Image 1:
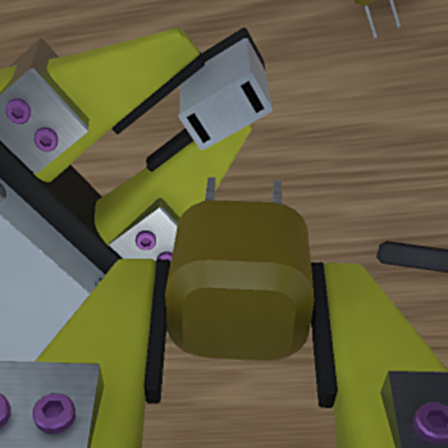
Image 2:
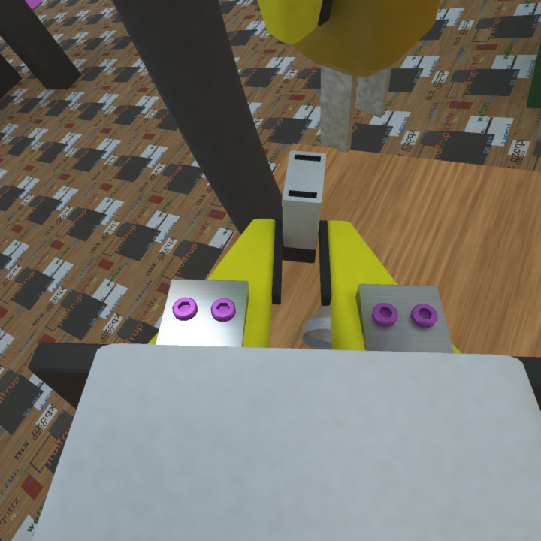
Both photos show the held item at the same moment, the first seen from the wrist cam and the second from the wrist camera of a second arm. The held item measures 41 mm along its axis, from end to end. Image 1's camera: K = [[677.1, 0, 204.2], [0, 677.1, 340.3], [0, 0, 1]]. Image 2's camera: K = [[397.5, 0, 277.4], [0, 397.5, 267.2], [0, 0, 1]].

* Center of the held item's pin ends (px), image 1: (243, 192)
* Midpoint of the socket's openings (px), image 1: (225, 113)
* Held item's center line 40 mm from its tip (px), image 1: (238, 321)
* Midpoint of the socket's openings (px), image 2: (305, 175)
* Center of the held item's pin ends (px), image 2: (352, 129)
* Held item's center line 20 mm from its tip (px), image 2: (361, 30)
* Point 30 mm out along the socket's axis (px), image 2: (312, 54)
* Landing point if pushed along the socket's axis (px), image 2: (343, 183)
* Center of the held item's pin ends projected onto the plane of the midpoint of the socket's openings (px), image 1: (240, 153)
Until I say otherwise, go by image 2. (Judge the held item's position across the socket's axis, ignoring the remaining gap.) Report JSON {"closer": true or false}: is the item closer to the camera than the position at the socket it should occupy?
{"closer": true}
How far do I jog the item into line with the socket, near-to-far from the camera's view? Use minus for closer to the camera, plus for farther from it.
+2 mm
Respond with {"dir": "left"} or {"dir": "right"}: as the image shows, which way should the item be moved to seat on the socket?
{"dir": "left"}
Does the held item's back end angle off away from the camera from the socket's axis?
No
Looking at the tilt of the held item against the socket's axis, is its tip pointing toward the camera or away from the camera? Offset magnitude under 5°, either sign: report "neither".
neither
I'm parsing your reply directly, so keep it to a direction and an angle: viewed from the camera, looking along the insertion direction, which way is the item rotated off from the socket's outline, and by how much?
clockwise 32°
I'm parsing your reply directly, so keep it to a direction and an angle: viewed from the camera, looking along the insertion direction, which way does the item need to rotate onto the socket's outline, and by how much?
counterclockwise 32°
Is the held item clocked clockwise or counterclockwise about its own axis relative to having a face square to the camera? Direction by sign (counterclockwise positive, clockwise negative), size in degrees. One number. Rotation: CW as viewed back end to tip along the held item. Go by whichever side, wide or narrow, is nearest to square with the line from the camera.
-30
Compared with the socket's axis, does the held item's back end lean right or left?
Left
